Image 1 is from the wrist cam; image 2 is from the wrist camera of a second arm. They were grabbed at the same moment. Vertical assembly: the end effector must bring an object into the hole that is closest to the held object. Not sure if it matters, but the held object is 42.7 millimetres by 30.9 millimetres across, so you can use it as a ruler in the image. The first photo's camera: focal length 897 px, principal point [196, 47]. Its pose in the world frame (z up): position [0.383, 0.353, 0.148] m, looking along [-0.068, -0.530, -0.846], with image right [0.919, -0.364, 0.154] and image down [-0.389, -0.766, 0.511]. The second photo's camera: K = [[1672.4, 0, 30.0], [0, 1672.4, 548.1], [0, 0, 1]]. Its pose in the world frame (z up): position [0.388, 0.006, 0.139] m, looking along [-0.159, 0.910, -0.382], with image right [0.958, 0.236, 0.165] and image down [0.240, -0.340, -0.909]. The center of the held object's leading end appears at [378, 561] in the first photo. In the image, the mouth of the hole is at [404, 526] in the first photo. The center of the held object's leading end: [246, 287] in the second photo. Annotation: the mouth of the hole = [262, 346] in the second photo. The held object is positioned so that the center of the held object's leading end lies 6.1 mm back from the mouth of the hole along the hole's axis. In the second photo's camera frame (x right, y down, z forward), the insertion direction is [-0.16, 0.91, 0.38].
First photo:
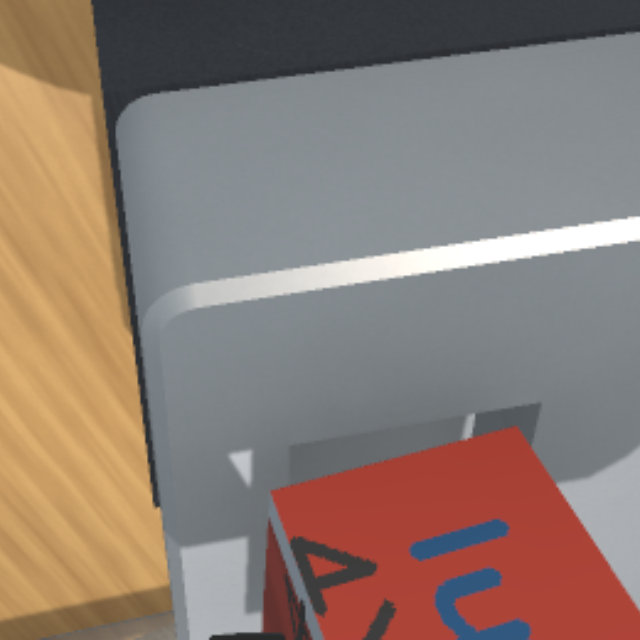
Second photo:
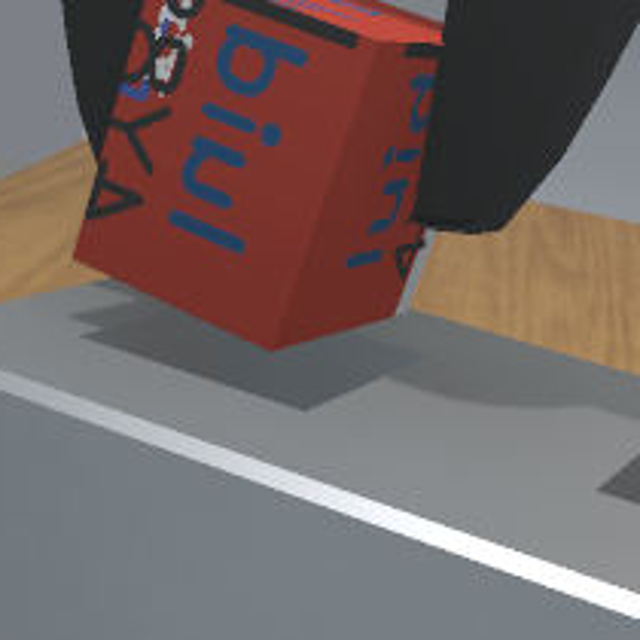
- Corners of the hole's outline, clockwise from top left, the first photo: [289, 445], [542, 402], [497, 590], [287, 631]
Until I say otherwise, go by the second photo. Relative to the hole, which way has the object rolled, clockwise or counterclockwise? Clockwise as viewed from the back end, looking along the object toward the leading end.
Clockwise
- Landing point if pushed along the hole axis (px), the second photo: [236, 330]
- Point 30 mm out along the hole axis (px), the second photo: [313, 123]
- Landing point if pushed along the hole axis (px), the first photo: [363, 515]
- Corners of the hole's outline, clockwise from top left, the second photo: [78, 336], [227, 294], [429, 356], [305, 411]
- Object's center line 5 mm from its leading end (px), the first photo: [396, 601]
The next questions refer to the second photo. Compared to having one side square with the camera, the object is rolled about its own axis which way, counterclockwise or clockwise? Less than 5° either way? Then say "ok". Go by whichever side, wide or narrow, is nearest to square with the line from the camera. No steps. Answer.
Clockwise
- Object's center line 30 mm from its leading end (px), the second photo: [318, 71]
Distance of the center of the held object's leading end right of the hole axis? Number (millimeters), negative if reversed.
-4
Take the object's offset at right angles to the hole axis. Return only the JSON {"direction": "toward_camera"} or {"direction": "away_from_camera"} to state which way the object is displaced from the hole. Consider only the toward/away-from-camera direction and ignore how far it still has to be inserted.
{"direction": "away_from_camera"}
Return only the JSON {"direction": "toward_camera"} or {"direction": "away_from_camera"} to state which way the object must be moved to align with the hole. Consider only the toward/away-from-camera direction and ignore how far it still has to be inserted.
{"direction": "toward_camera"}
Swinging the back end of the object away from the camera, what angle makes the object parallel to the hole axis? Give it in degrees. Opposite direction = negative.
2
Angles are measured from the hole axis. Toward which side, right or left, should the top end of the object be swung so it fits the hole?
left
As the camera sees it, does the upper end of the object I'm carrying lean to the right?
Yes
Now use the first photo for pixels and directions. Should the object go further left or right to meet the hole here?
right
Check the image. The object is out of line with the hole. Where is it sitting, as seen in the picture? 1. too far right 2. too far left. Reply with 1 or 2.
2
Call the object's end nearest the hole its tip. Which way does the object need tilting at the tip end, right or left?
Right
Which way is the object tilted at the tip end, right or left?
Left
